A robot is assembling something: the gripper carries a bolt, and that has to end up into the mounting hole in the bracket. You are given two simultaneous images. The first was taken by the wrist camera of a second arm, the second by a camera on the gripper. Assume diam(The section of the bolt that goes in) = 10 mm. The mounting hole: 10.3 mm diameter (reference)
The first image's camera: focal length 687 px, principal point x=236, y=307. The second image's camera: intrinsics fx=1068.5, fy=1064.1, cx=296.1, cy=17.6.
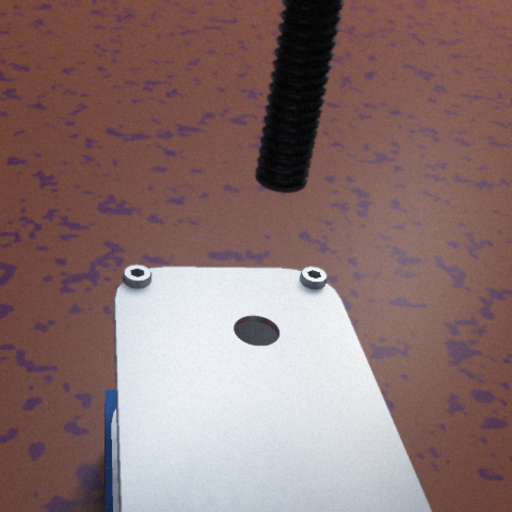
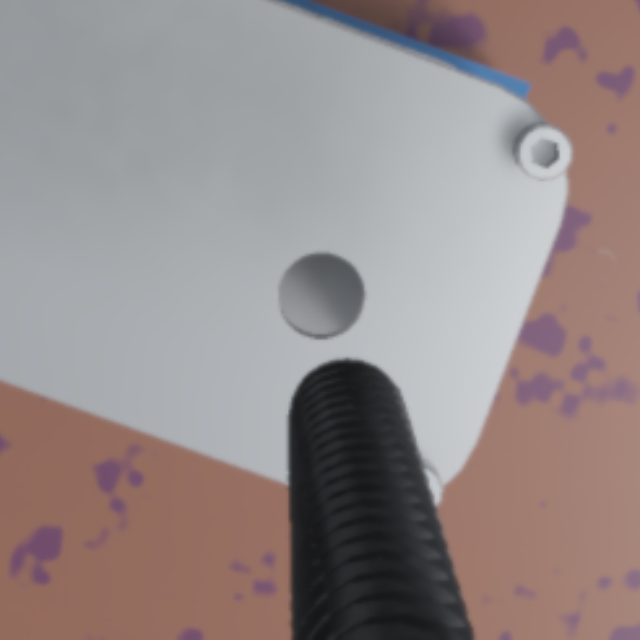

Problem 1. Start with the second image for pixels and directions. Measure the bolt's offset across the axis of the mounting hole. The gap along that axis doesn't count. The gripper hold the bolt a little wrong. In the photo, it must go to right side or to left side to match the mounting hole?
Left side
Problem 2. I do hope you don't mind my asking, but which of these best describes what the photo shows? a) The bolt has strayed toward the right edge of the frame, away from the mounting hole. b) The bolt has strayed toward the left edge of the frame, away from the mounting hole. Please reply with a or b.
a
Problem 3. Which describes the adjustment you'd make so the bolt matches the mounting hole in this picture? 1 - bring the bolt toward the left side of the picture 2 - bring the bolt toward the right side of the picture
1
